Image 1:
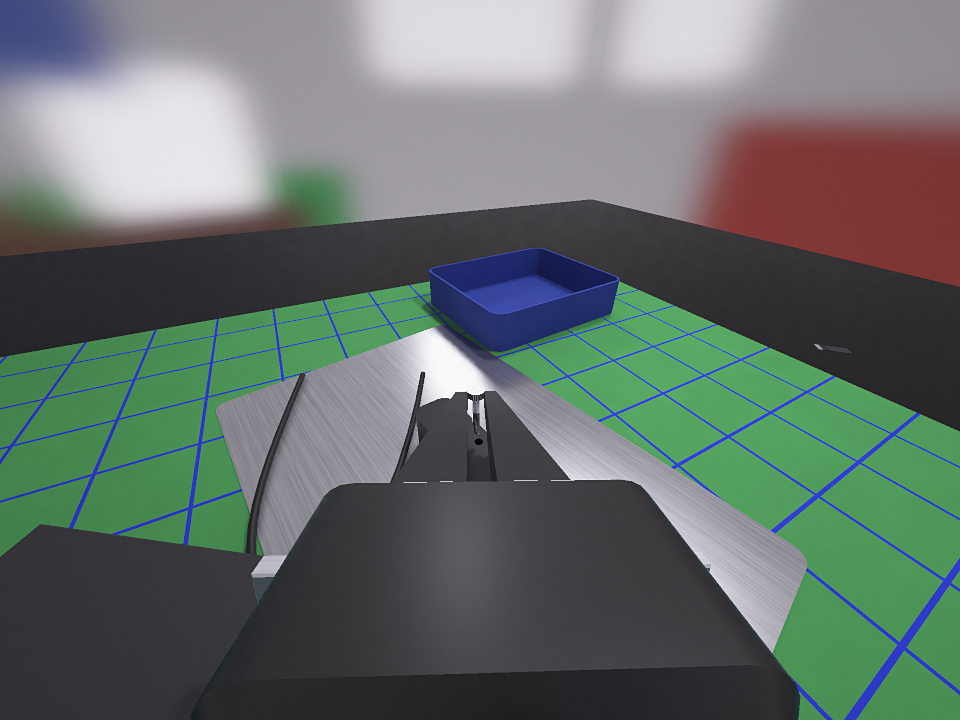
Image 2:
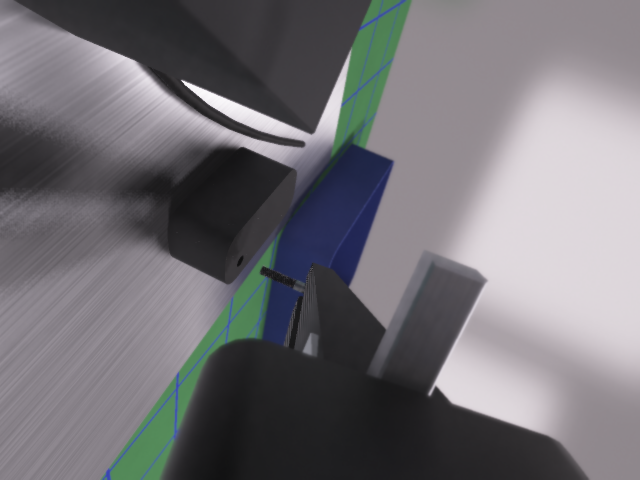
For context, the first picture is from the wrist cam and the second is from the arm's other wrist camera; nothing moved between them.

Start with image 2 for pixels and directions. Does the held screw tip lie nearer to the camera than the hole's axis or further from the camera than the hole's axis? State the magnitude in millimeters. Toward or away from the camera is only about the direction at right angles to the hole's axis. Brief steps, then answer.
Image 2: tip at [261, 269], hole at [240, 261]
Image 1: tip at [476, 432], hole at [478, 441]
Let g be the gap along the axis, d the offset away from image 2's camera, and s the offset downward in image 2
s ≈ -0.5 mm
In image 2 it looks 8.9 mm out along the axis: 0.95 g + 0.3 d = 8.9
In image 1 it looks 5.2 mm out along the axis: 0.69 g + 0.69 d - 0.23 s = 5.2
Solving: g = 10.3 mm, d = -2.9 mm
Answer: Nearer, 2.9 mm
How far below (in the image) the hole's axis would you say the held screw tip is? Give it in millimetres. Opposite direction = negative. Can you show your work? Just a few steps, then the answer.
Tip at [261, 269], hole at [240, 261]
Gap along the axis ≈ 10.3 mm
Pushed straight in, it lands at [238, 258]
Its miss has a component of 1.4 px toward the top of the picture
Scale that way ≈ 2.5 px/mm
Offset = 1.4 / 2.5 = 0.6 mm
Answer: -0.6
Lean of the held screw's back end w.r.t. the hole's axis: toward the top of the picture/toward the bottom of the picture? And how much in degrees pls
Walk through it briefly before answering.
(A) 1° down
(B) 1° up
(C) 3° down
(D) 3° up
Tip at [261, 269]
10 mm back along its center line: [284, 279]
If it were straight, that would be at [283, 280]
The difference has a component of 1.2 px toward the top of the picture
At about 2.57 px/mm, that's 1.2 / 2.57 = 0.5 mm
Its back end leans asin(0.5 / 10) = 3° that way, so its tip points toward the bottom of the picture
Answer: D
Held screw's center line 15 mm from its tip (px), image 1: [476, 410]
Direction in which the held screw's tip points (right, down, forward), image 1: [0.00, 0.88, 0.48]
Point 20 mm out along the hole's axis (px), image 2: [283, 282]
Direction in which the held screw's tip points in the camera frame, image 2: [-0.92, -0.38, 0.11]
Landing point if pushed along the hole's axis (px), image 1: [476, 445]
